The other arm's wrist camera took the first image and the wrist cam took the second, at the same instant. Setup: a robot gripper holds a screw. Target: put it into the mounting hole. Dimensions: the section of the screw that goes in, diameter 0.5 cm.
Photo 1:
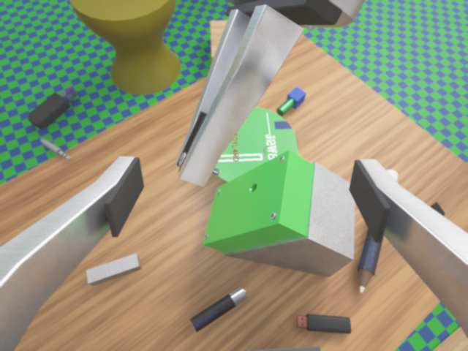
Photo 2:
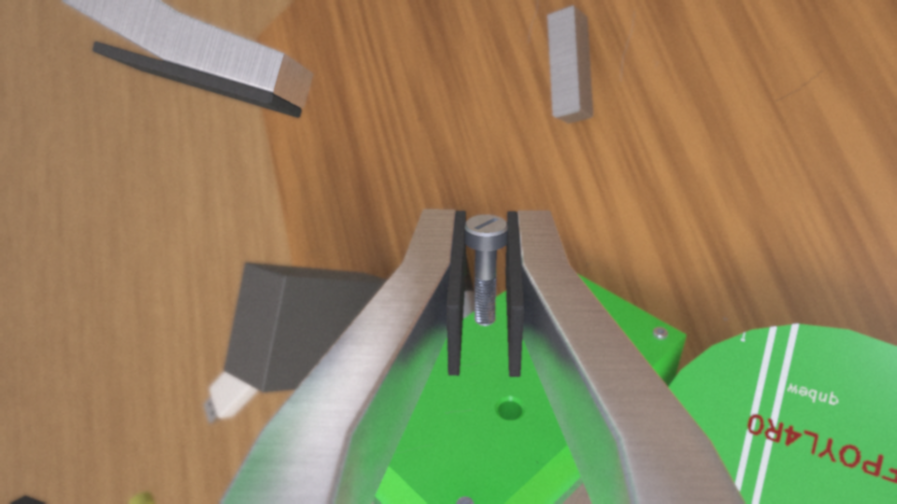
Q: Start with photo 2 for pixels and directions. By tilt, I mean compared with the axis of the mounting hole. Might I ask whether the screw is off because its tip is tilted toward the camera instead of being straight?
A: Yes
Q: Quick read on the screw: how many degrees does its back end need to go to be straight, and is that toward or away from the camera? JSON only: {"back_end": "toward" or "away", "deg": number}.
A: {"back_end": "toward", "deg": 6}
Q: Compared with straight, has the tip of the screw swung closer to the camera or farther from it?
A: closer
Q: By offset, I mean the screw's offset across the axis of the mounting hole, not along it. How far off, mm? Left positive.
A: 6.9 mm
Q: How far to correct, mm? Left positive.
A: -6.9 mm
